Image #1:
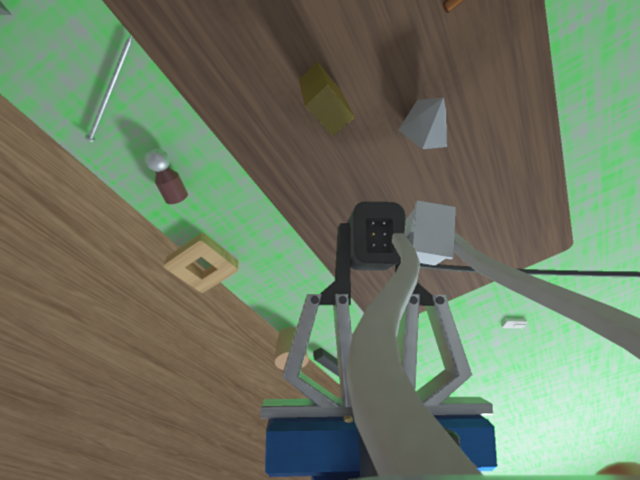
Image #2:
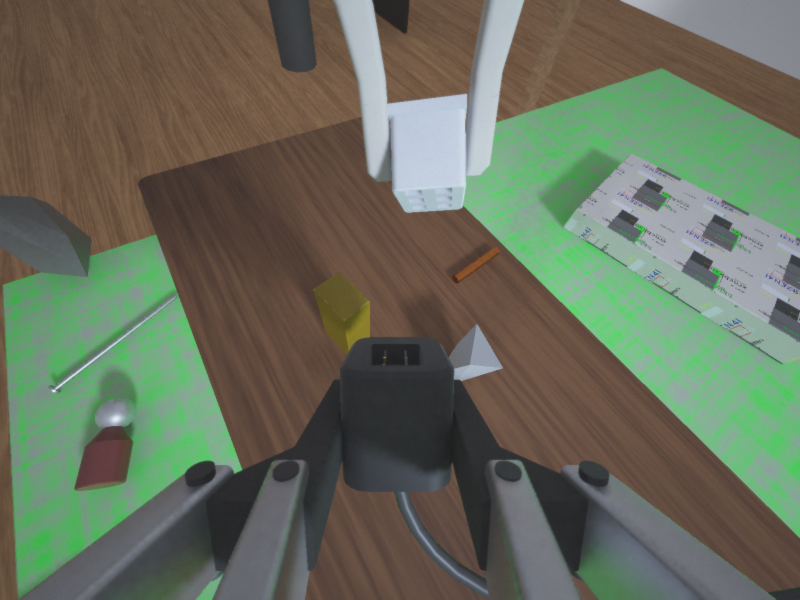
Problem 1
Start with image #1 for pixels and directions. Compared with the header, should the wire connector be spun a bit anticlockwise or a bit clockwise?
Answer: anticlockwise
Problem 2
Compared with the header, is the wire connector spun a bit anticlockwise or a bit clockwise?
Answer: clockwise
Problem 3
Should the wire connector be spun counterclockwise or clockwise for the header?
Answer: Counterclockwise
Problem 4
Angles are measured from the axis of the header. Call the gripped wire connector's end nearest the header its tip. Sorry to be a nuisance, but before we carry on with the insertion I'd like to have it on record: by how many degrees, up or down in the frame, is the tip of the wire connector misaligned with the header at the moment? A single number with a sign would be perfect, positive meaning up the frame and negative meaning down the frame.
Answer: -5.1°
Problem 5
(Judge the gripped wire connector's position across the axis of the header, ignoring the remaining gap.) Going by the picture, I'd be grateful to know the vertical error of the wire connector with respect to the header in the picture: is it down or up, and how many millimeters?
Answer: Down, 11 mm
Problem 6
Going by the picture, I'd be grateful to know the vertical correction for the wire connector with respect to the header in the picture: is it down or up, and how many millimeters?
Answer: Up, 11 mm
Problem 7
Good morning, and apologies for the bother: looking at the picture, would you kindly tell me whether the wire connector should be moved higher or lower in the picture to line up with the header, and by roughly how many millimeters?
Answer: Higher, by 11 mm
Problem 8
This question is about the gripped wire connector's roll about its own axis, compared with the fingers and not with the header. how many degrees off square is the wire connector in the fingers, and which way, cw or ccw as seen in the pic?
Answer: 9.4° cw
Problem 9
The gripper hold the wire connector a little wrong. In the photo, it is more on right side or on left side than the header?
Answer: Right side
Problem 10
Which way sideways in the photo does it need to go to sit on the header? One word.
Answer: left
